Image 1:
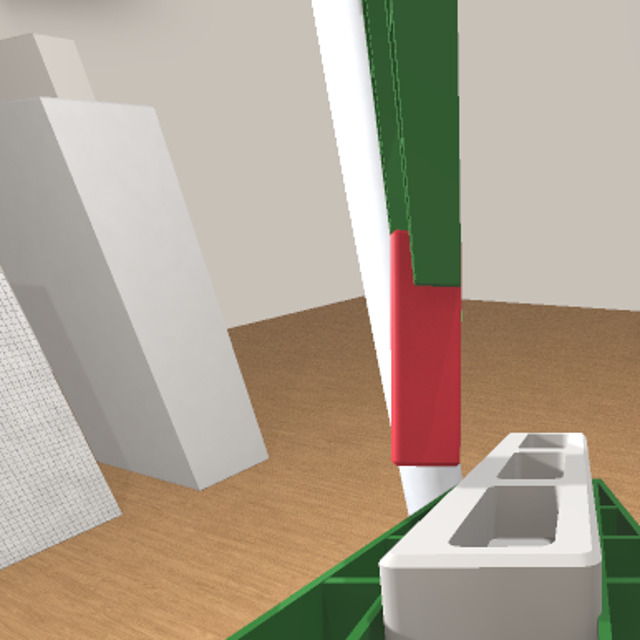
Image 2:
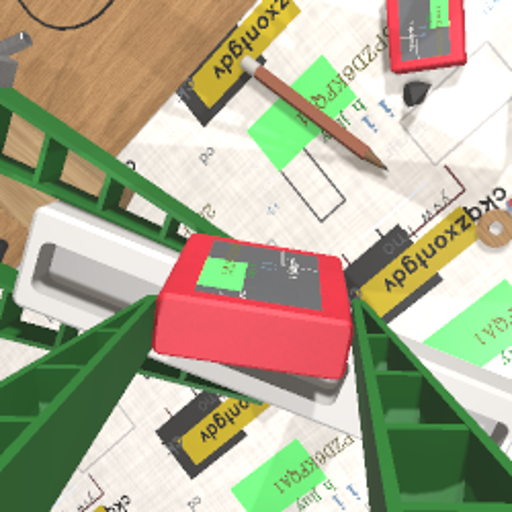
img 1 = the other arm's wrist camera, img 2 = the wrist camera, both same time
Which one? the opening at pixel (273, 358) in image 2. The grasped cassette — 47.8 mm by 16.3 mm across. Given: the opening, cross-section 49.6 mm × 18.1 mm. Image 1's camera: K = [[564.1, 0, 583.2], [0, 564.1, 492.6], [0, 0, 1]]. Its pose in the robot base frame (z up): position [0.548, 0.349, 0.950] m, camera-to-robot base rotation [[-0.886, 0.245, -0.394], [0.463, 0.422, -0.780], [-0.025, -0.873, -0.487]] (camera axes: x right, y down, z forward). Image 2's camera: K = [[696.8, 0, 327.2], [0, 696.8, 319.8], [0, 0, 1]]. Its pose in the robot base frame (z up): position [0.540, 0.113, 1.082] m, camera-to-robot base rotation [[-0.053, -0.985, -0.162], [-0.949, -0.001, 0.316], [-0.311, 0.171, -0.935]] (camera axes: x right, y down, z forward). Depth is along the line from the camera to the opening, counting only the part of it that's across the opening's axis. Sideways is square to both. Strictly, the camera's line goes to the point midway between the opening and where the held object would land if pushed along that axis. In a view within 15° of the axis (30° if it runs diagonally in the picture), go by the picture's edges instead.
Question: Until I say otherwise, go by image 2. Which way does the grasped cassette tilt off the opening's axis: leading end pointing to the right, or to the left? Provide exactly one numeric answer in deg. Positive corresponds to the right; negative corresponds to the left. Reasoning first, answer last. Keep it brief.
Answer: Leading end at (263, 268)
50 mm back along its center line: (253, 332)
If it were straight, that would be at (233, 318)
The difference has a component of 24.1 px to the right
At about 4.08 px/mm, that's 24.1 / 4.08 = 5.9 mm
Its back end leans asin(5.9 / 50) = 7° that way, so its leading end points to the left
So: -7
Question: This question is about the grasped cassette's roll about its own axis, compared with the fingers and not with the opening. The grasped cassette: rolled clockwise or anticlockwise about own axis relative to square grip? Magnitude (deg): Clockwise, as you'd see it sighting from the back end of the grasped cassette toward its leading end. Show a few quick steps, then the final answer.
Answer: Across its leading end, its midline runs from (190, 256) to (335, 280)
Square in the fingers, that would run from (189, 267) to (336, 269)
So it's rolled about 9° clockwise
So: clockwise, 9°
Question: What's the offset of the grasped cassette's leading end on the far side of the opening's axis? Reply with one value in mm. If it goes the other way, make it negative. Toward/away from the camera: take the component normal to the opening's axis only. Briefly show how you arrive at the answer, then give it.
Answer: Image 2: leading end at (263, 268), opening at (273, 358)
Image 1: leading end at (430, 461), opening at (535, 463)
Let g be the gap along the axis, d the offset away from image 2's camera, and s the offset to the right in image 2
s ≈ -14.9 mm
In image 2 it looks -25.5 mm out along the axis: 0.39 g + 0.92 d + 0.08 s = -25.5
In image 1 it looks 1.0 mm out along the axis: 0.99 g - 0.02 d + 0.16 s = 1.0
Solving: g = 2.9 mm, d = -27.6 mm
So: -27.6
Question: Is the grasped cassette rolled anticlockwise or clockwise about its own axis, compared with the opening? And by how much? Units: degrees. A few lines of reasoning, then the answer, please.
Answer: Across its leading end, its midline runs from (190, 256) to (335, 280)
Matched to the opening, that would run from (193, 242) to (330, 293)
So it's rolled about 12° anticlockwise
So: anticlockwise, 12°
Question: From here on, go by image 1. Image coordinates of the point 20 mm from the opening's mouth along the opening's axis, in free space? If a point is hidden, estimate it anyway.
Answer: (534, 397)
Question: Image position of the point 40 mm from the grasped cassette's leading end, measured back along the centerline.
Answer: (430, 316)
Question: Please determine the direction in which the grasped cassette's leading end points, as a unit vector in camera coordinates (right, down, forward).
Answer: [-0.03, 0.99, 0.10]
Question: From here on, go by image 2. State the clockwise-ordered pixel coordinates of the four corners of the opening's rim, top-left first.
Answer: (212, 306), (352, 363), (332, 408), (194, 354)
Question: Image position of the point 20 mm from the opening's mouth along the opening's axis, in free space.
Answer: (264, 382)
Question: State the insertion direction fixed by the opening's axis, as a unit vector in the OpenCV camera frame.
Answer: [0.06, -0.31, 0.95]
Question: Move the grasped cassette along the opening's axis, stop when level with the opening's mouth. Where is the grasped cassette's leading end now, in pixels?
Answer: (264, 266)
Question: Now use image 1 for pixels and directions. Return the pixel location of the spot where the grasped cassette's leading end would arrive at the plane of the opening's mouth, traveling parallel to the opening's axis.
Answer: (431, 471)
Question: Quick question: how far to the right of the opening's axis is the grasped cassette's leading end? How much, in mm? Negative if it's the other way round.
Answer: -30.3
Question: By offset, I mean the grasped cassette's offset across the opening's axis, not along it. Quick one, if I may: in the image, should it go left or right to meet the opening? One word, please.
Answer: right
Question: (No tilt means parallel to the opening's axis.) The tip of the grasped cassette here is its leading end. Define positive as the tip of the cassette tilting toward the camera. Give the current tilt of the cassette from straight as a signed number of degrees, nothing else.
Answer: 6
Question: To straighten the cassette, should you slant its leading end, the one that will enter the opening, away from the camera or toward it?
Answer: away
